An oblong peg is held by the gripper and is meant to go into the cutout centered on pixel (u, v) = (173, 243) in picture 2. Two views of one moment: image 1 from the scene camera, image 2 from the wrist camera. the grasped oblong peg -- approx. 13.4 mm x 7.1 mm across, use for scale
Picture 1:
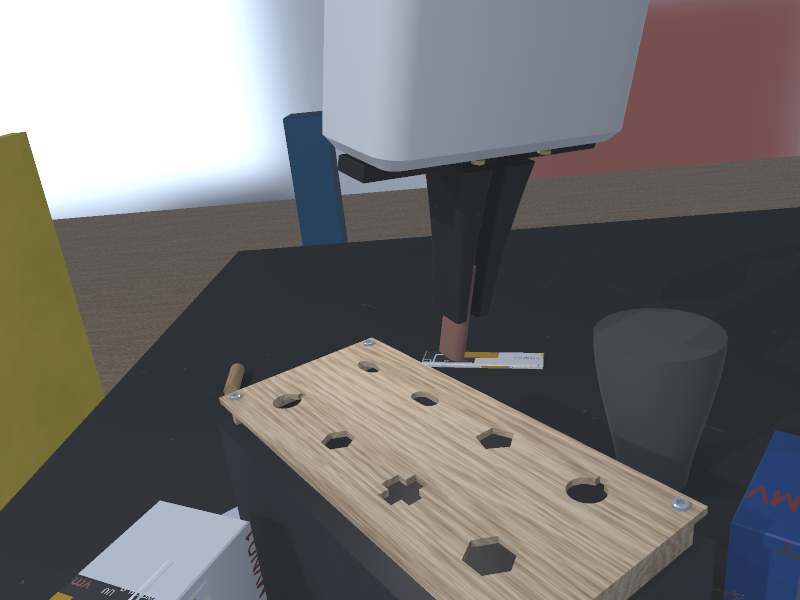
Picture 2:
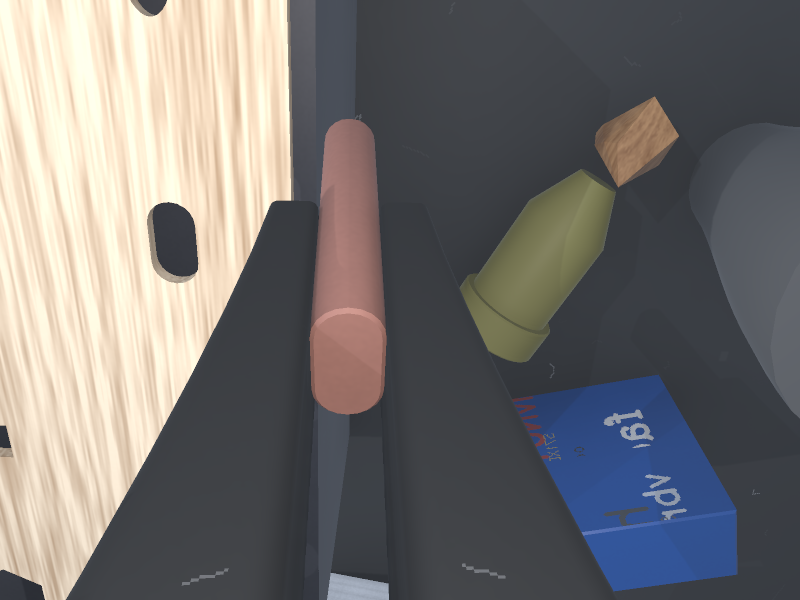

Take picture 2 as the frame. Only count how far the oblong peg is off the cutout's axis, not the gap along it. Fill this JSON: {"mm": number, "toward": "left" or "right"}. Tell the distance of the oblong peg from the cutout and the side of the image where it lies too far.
{"mm": 29.1, "toward": "right"}
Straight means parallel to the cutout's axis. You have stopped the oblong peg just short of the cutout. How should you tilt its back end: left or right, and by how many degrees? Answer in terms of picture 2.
Left, 4.1°
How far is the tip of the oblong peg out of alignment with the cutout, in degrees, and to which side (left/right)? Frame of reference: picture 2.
4.1 degrees, left
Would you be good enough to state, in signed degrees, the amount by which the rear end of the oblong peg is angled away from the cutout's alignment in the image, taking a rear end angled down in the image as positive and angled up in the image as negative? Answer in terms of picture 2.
+10.2°
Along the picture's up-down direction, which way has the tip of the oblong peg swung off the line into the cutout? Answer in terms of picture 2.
Upward
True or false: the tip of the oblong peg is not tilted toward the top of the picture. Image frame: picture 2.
False
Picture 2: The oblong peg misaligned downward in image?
No
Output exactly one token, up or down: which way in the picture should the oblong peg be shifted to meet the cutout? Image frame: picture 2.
down
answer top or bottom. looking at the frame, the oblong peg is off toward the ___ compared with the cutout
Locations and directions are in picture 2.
top
